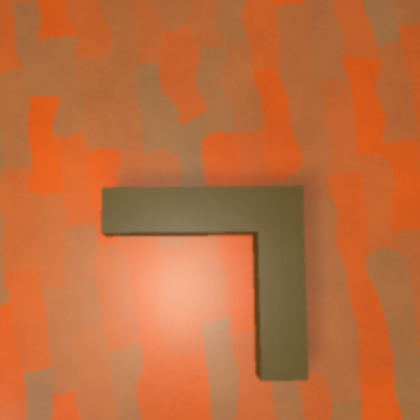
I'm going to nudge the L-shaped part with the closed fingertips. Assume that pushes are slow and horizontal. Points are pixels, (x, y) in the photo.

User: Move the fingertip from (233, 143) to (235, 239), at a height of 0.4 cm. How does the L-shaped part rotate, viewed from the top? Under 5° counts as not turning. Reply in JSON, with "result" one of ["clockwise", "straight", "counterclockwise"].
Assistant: {"result": "straight"}
